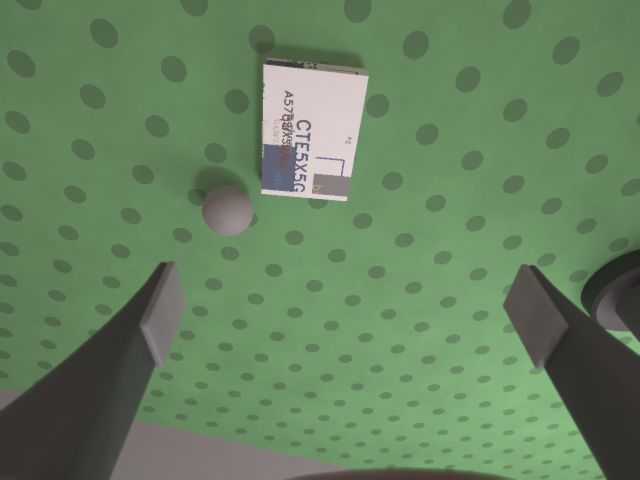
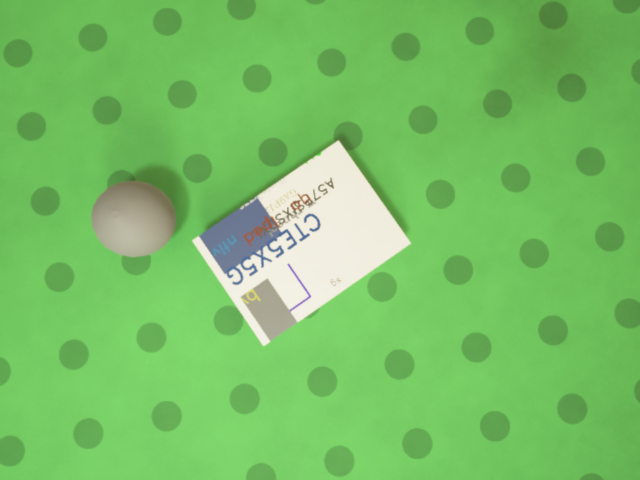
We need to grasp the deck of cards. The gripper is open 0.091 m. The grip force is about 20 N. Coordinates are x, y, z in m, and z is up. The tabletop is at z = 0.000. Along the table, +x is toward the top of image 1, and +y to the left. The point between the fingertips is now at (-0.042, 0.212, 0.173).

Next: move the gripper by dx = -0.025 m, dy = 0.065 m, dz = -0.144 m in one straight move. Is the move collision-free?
Yes
